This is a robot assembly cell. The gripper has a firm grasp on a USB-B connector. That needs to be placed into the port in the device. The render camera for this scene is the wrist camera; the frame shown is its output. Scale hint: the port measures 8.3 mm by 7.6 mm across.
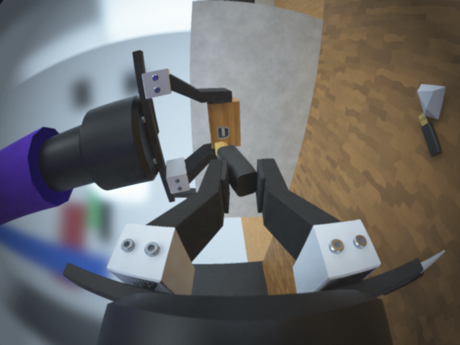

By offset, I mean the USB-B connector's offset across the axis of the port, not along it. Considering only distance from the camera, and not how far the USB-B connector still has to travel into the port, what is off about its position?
It is too close to the camera
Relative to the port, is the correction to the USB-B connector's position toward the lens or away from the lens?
Away from the lens
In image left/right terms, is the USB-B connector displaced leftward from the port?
Yes
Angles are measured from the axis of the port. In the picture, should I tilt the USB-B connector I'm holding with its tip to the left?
No
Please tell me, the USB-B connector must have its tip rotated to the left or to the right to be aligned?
To the right.
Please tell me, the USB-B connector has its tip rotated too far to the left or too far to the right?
Too far to the left.
